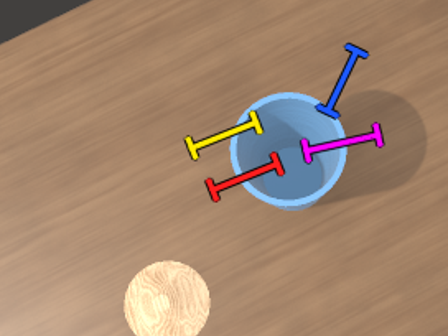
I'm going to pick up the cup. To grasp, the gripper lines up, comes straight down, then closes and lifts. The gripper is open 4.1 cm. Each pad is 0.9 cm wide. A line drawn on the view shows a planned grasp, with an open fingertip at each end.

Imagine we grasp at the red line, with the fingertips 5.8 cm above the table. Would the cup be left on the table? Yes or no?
No
